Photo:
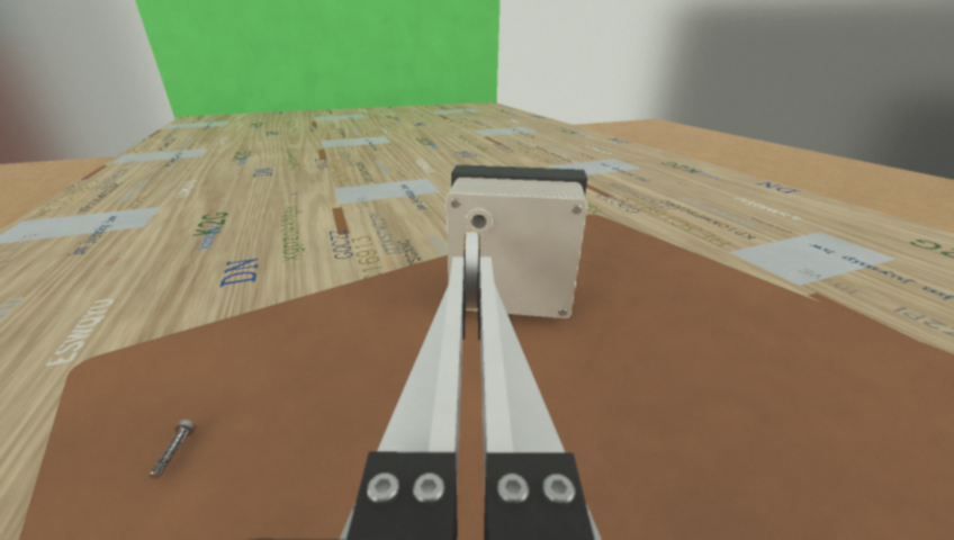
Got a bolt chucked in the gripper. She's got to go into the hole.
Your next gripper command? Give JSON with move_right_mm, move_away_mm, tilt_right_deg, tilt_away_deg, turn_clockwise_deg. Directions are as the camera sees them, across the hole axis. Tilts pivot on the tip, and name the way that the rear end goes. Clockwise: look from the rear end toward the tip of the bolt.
{"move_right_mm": 1.1, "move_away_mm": 1.1, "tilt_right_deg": -7, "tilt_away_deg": 2, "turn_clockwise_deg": 0}

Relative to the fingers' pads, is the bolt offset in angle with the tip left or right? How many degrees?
0°
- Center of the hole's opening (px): (478, 222)
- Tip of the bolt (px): (471, 236)
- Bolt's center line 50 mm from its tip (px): (471, 289)
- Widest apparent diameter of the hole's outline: 16 px
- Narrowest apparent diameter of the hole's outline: 14 px
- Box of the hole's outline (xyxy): [471, 214, 486, 229]
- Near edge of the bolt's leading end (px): (474, 230)
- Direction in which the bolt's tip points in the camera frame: [0.01, -0.48, 0.88]
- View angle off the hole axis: 23°
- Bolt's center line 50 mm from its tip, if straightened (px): (454, 288)
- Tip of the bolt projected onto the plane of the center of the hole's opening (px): (477, 219)
